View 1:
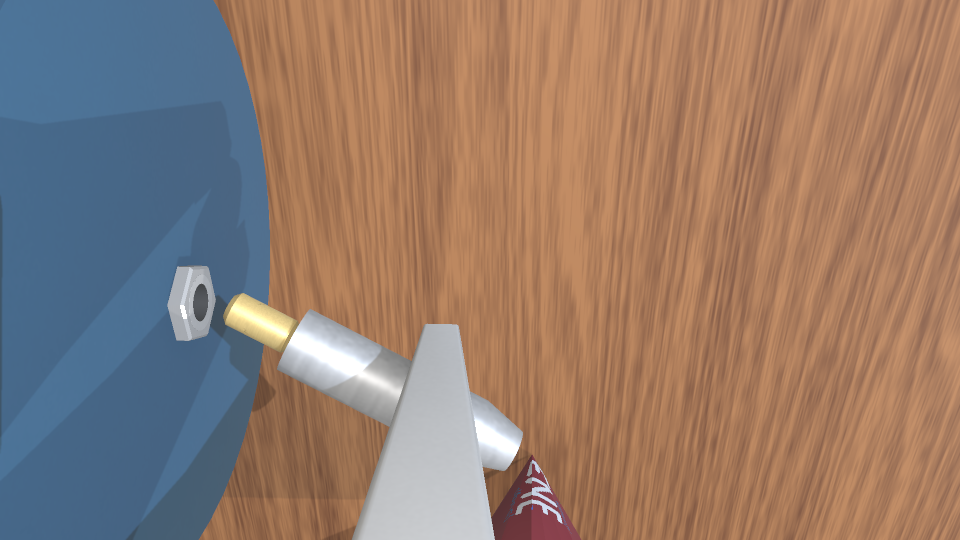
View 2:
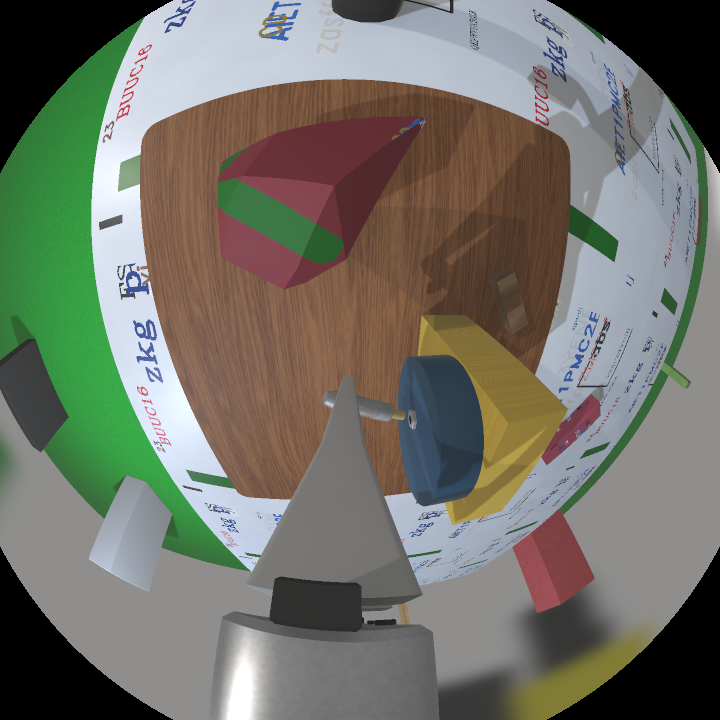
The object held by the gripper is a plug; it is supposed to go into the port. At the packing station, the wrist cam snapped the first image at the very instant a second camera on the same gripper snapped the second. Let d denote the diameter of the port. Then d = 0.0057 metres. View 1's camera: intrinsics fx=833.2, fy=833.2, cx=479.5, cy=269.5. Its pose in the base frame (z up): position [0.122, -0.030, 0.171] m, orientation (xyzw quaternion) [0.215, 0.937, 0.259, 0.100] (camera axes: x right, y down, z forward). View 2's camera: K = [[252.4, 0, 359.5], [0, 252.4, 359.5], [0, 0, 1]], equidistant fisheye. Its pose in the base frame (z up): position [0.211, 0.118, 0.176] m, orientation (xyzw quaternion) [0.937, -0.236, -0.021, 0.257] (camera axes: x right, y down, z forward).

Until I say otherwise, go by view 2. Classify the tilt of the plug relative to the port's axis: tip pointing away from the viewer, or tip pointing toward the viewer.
away
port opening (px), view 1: (200, 302)
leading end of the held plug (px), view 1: (229, 306)
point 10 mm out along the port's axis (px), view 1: (265, 304)
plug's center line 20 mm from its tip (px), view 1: (346, 365)
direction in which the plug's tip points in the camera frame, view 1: [-0.88, -0.47, -0.07]
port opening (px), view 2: (410, 419)
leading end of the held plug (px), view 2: (403, 415)
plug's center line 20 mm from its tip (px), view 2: (374, 409)
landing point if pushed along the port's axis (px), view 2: (409, 415)
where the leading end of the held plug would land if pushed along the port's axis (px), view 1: (206, 305)
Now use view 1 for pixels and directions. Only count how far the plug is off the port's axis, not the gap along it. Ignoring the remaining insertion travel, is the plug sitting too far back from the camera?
Yes.
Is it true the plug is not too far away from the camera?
No
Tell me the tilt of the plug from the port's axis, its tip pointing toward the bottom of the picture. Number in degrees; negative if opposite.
-26
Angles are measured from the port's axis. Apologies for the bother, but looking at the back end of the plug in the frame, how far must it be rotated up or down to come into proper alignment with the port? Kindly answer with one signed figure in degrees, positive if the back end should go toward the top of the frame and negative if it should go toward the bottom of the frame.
+26°
